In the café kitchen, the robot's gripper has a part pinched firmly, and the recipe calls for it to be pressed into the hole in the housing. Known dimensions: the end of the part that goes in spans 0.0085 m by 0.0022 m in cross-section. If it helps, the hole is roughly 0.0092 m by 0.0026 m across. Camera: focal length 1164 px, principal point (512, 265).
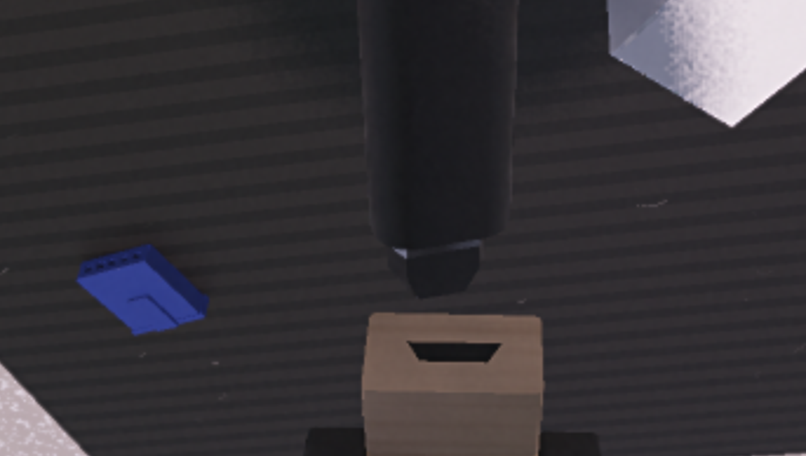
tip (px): (440, 290)
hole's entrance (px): (454, 352)
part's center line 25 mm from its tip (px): (438, 31)
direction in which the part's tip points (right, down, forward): [-0.03, 0.76, 0.65]
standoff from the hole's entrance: 11.7 mm
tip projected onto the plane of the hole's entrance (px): (441, 382)
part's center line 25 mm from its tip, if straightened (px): (438, 34)
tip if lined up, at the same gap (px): (454, 260)
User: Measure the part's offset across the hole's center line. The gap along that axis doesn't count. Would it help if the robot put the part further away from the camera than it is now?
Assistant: Yes
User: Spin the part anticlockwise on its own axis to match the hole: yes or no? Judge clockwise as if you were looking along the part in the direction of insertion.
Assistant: no
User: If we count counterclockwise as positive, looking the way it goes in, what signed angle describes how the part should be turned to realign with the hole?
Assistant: -17.1°
